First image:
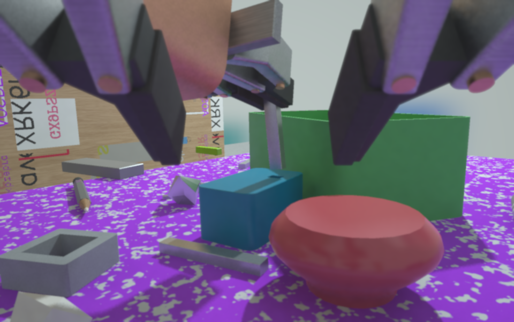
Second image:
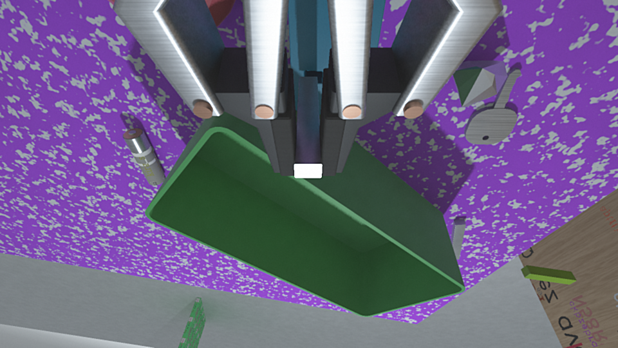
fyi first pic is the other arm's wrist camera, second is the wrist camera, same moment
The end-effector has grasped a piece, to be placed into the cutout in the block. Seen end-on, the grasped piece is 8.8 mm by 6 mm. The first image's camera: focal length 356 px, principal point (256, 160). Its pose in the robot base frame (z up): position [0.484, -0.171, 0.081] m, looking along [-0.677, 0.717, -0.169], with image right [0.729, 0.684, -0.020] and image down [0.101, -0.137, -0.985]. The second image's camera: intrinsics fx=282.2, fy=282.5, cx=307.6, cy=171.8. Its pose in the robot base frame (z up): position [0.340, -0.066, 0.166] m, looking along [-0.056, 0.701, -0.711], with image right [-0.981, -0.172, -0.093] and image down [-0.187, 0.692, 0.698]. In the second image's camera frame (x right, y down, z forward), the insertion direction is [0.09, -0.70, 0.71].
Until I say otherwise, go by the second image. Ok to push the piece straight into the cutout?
No. Tilt the piece's tail end 5 degrees left, pivoting on its tip. Move the piece 2.0 mm right. Then push it straight in.

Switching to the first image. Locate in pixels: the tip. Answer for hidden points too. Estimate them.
(278, 168)

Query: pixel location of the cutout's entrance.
(275, 176)

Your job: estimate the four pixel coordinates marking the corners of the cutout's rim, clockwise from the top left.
(266, 176), (271, 175), (283, 176), (279, 178)

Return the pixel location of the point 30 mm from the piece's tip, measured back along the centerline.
(273, 121)

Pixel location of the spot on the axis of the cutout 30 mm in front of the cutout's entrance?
(274, 130)

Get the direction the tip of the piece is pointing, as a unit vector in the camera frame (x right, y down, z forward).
[0.10, 0.99, 0.12]

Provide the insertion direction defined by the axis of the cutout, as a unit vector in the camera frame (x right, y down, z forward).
[0.02, 0.99, 0.17]

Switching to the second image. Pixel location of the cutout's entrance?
(313, 77)

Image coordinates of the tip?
(308, 82)

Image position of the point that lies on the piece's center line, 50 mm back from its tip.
(308, 147)

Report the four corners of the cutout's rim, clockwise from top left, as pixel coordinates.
(304, 70), (322, 71), (322, 83), (304, 82)

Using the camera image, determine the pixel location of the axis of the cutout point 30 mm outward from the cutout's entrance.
(307, 109)

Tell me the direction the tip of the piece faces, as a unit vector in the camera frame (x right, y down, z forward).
[0.00, -0.70, 0.72]

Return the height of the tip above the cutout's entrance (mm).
5.6 mm

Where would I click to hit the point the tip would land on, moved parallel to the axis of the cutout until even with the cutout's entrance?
(309, 77)

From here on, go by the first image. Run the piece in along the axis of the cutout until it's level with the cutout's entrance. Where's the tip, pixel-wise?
(278, 177)
